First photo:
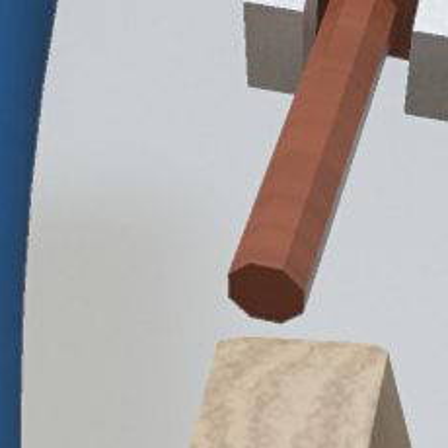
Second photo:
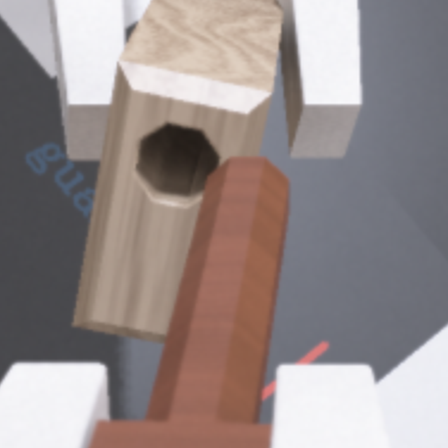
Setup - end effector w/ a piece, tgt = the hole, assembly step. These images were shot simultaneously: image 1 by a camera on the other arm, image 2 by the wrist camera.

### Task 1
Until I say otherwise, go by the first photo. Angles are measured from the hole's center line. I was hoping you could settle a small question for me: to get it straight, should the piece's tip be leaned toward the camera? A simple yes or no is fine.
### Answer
No
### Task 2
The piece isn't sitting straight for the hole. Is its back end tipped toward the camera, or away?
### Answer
Away
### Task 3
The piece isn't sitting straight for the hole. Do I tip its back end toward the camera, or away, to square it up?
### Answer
Toward
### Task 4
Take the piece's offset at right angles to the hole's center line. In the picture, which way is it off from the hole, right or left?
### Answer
left
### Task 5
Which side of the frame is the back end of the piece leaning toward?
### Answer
Right
